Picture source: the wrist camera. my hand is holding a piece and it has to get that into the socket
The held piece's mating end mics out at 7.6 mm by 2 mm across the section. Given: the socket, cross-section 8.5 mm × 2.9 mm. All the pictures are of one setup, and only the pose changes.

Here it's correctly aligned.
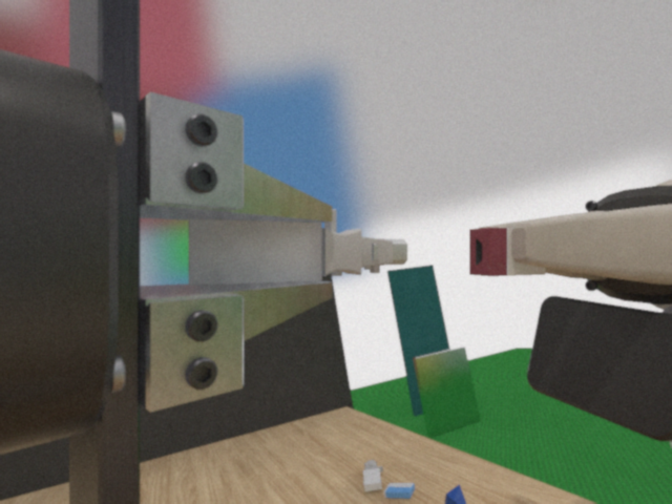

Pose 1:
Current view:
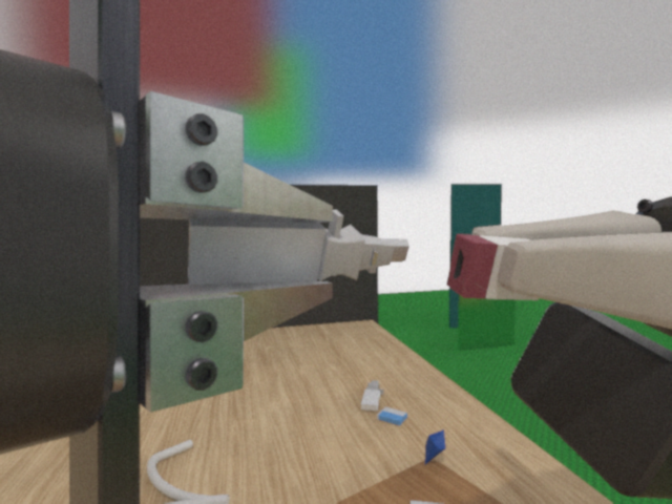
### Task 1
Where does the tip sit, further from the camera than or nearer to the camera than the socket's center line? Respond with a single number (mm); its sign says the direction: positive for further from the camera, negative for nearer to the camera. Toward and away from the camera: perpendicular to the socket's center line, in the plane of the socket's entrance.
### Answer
+11.2

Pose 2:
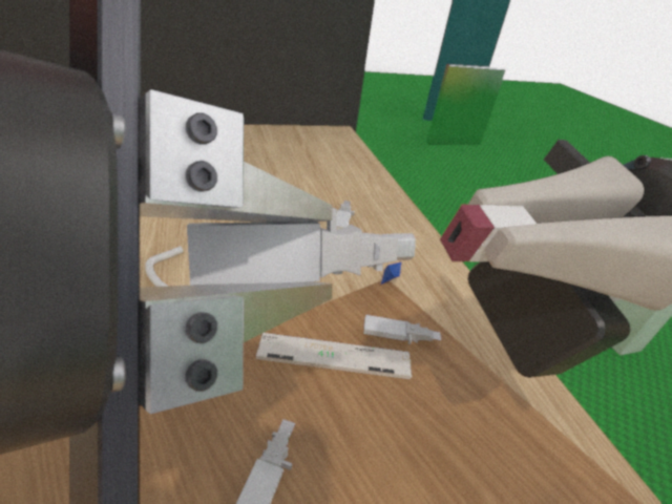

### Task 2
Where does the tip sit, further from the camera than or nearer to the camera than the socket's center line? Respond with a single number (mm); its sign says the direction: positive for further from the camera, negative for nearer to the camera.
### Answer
-2.9

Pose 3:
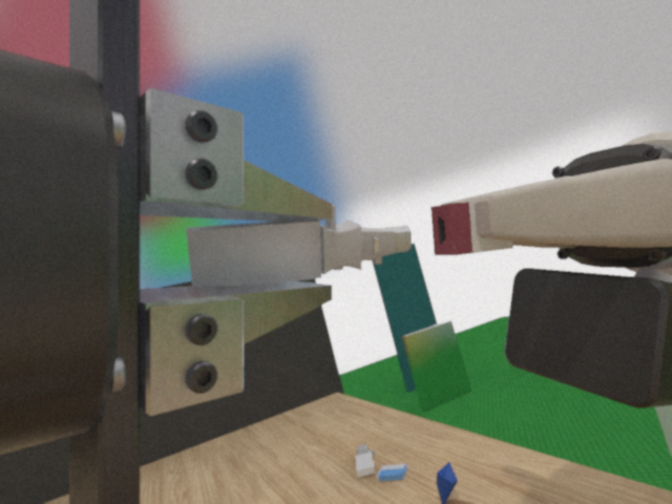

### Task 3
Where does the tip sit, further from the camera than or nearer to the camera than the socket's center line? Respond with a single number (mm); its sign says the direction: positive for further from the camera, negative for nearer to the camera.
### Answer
+0.1

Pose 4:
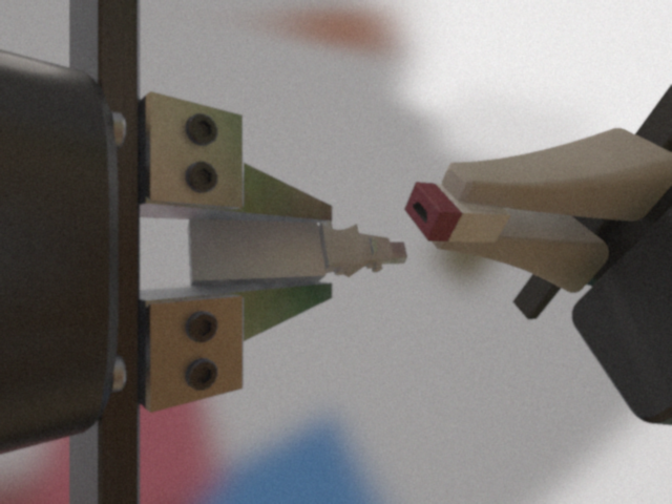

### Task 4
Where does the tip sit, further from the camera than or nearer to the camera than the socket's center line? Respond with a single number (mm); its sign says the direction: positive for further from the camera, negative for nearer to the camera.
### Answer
+7.3

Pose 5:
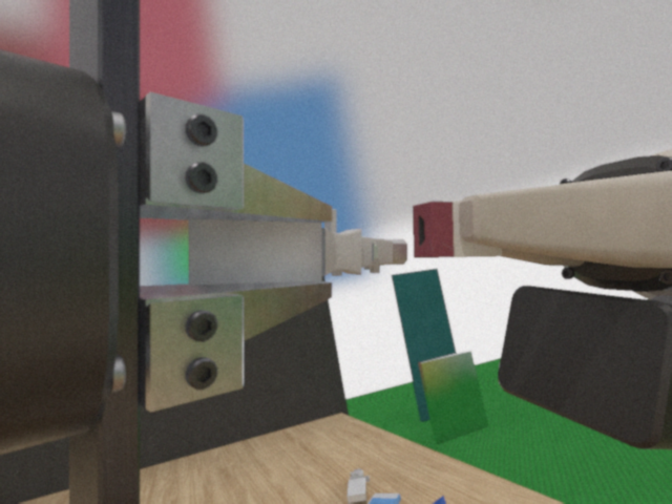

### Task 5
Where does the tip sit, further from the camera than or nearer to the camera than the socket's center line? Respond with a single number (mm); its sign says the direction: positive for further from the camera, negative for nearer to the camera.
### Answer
+6.8

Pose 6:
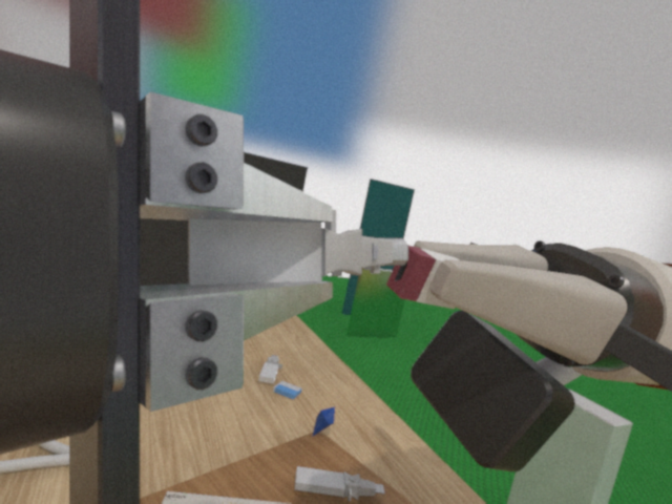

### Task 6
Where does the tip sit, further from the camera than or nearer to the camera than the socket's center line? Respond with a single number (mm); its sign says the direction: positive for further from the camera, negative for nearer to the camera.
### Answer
-8.3

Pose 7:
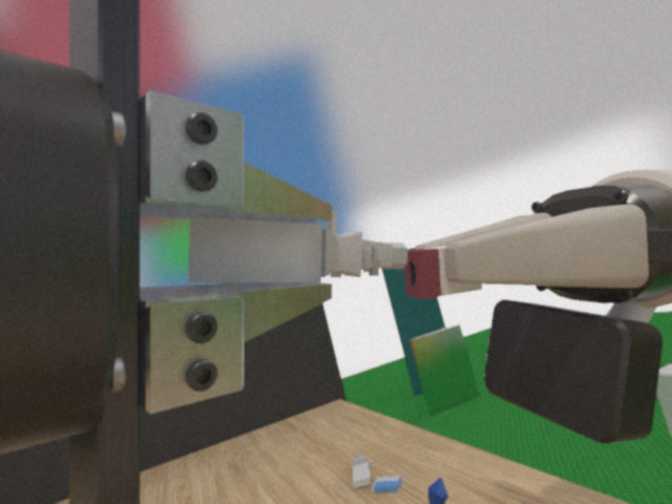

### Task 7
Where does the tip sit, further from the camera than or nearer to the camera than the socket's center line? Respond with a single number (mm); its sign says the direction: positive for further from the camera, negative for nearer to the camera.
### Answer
-8.1
